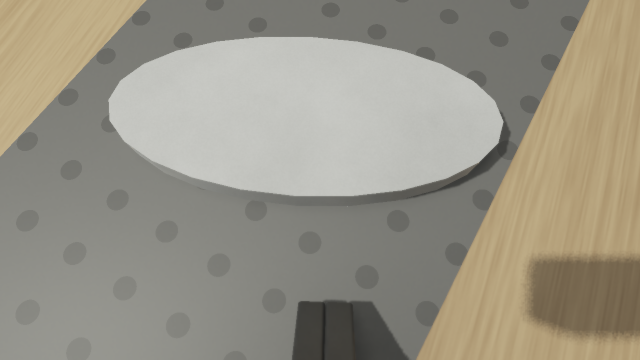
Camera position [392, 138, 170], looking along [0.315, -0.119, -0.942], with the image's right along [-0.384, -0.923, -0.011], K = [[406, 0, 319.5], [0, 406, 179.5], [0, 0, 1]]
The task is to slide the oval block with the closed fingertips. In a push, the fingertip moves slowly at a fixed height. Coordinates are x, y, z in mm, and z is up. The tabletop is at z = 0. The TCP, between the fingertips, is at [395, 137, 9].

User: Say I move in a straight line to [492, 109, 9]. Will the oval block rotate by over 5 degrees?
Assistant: No
